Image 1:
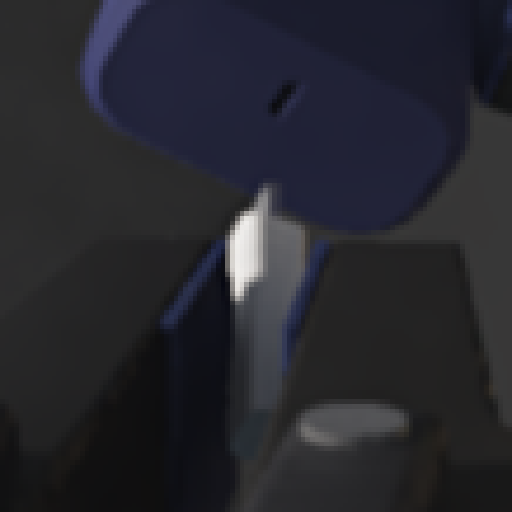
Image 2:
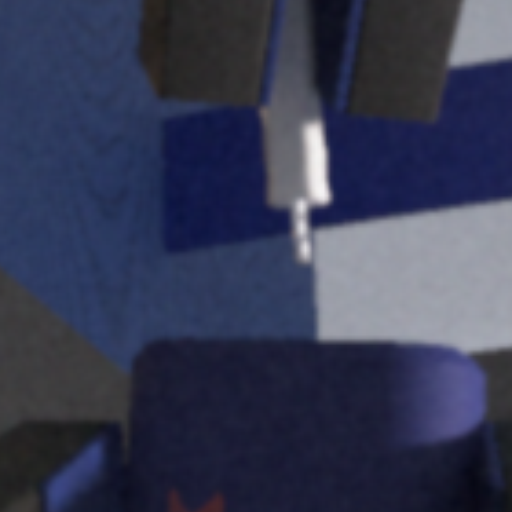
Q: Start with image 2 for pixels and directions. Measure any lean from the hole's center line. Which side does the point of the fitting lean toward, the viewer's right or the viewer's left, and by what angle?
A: The viewer's right, 8°
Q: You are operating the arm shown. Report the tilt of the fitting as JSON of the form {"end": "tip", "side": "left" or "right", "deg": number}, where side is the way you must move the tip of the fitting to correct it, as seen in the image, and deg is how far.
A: {"end": "tip", "side": "left", "deg": 8}
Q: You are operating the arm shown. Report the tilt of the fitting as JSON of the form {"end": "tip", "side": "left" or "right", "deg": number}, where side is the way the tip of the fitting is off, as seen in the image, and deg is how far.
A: {"end": "tip", "side": "right", "deg": 8}
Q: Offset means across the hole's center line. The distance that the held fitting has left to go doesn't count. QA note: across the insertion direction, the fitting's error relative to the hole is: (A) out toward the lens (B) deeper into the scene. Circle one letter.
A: B
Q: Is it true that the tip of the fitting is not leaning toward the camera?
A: Yes
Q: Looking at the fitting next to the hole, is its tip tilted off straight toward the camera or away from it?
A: Its tip is tilted off away from the camera.
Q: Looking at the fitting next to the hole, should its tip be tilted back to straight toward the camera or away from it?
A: Its tip should be tilted back toward the camera.
